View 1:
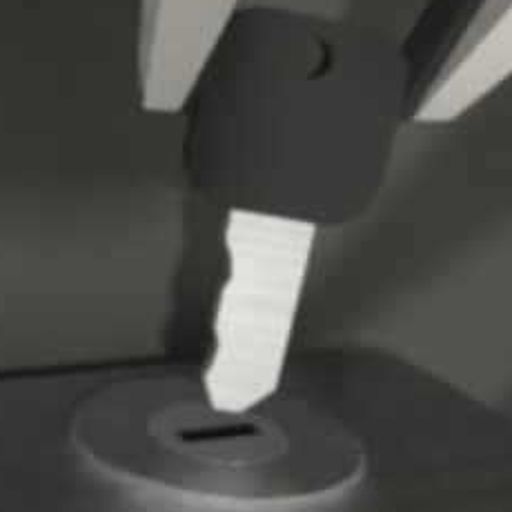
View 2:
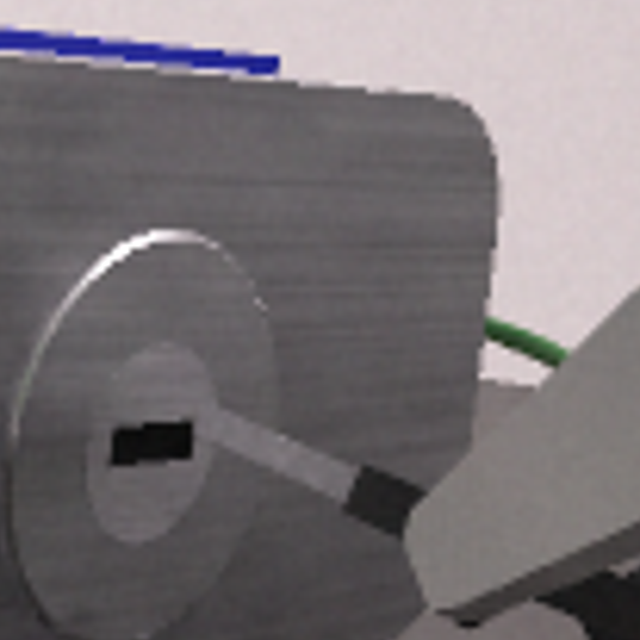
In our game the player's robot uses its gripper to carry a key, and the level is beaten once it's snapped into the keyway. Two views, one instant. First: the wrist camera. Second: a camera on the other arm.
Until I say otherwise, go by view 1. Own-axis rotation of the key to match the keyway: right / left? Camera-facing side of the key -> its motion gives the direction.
right
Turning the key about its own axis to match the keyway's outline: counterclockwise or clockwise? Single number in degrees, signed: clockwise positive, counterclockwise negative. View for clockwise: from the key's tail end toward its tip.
-18
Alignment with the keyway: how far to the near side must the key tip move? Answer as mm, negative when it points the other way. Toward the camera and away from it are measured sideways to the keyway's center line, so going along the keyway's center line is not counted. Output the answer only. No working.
-2.6
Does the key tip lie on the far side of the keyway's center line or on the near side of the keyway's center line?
near side
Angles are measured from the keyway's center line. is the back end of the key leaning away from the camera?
yes
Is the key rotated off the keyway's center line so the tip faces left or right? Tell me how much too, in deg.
5° left
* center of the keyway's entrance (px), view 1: (217, 432)
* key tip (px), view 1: (224, 407)
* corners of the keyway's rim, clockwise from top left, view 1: (171, 431), (248, 422), (263, 434), (185, 443)
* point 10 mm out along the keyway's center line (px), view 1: (230, 345)
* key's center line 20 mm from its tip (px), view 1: (269, 218)
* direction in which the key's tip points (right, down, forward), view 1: [-0.18, 0.96, 0.22]
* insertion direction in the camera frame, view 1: [-0.06, 0.92, 0.38]
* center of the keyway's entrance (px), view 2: (153, 443)
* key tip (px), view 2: (211, 421)
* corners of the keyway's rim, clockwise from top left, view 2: (113, 426), (195, 419), (190, 459), (108, 467)
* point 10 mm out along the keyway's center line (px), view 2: (262, 470)
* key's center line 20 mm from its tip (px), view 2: (407, 510)
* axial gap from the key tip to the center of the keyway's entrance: 4.1 mm
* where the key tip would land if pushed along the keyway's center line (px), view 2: (167, 410)
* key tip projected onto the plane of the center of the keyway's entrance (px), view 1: (219, 443)
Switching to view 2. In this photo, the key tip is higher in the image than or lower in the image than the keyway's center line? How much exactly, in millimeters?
2.5 mm higher
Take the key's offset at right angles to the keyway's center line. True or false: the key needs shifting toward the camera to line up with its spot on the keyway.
True
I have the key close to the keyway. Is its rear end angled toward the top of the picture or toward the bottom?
Bottom
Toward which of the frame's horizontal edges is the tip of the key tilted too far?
Toward the top edge
